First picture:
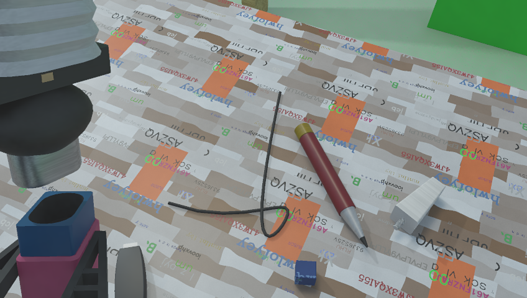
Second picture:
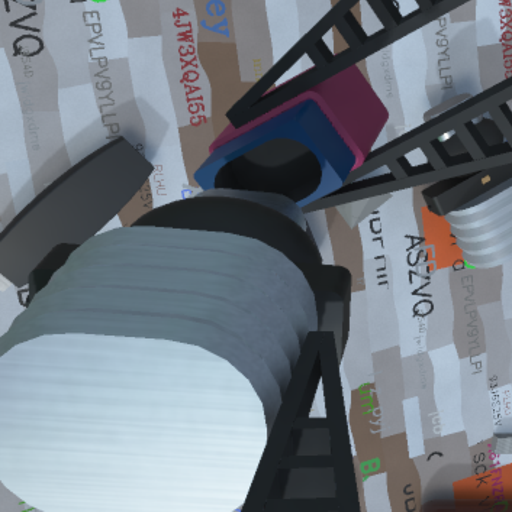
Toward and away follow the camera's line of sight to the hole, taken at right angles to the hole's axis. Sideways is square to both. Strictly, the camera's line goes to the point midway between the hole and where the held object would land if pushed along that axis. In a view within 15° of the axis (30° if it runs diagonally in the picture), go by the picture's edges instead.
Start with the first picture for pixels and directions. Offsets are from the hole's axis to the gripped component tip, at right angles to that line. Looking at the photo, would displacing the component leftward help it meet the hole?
No

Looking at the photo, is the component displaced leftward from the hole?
Yes

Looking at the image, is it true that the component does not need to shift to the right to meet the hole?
No

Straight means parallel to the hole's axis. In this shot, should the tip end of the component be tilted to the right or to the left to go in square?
It should be tilted to the left.

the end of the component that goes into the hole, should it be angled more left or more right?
left

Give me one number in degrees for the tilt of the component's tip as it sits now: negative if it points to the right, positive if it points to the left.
-3°

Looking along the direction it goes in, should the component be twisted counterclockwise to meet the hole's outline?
Yes.

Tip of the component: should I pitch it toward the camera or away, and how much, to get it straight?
Toward, 8°

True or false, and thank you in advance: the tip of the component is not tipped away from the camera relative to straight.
False

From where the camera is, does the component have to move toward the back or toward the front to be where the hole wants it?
front

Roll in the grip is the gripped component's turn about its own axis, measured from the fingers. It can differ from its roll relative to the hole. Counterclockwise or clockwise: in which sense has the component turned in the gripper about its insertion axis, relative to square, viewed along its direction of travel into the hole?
Clockwise

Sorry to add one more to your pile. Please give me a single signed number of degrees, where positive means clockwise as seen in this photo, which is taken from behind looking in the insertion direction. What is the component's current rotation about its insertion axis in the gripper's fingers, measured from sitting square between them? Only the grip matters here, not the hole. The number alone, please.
6
